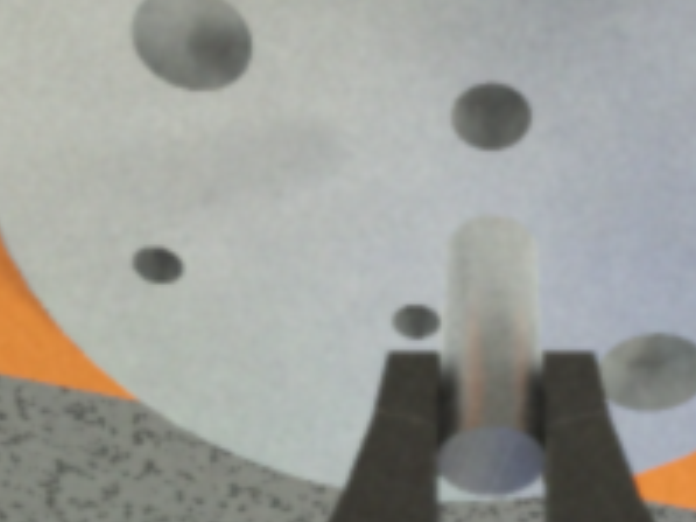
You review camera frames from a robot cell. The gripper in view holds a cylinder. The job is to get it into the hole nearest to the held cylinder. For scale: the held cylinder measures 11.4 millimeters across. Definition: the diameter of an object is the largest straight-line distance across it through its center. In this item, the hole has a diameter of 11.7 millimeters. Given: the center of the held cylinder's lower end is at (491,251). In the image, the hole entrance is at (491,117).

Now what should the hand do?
It's lined up and straight, so push it straight in.
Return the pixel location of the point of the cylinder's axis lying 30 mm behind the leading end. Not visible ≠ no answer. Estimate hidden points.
(491,434)
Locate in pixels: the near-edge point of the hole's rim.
(491,82)
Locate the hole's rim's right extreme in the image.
(531,117)
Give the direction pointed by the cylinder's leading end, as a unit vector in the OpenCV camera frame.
[0.00, -0.69, 0.73]
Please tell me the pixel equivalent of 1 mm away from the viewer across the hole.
5.8
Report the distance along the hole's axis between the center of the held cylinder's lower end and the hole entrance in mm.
29.3 mm
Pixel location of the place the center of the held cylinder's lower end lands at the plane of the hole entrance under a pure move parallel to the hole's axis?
(491,117)
